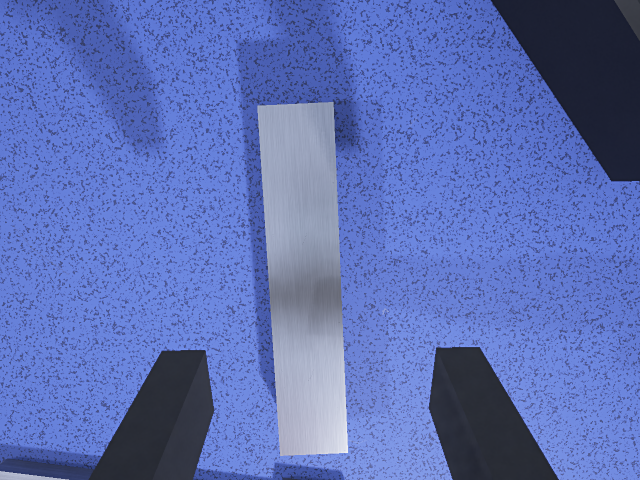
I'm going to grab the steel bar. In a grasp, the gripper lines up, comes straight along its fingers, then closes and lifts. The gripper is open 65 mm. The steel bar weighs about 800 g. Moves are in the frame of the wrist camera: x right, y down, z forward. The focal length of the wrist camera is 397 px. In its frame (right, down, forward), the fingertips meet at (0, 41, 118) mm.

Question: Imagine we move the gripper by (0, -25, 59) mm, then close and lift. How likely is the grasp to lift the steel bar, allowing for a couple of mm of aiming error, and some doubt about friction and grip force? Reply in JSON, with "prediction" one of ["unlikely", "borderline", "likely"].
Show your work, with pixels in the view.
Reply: Open fingertips: (247, 275) and (394, 273)
Their height above the table: 8 mm
Way in: clear.
The fingers overlap it by 20 mm from their tips.
Width at the pads: 28 mm
Once gripped, the pads press on it head-on.
Weight: about 800 g
Center of mass: (306, 282)
The pads can hold that.
Answer: {"prediction": "likely"}

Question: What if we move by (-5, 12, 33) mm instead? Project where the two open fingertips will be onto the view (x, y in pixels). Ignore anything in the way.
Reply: (221, 380) and (393, 378)

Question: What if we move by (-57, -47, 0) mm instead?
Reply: (19, 220) and (239, 218)

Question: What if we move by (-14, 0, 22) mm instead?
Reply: (187, 356) and (373, 354)

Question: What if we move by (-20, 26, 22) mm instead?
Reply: (170, 431) and (355, 429)

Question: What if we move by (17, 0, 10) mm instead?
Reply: (272, 367) and (475, 365)

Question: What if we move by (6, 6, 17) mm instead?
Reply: (243, 379) and (435, 377)

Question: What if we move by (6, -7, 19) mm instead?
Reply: (243, 338) and (433, 336)
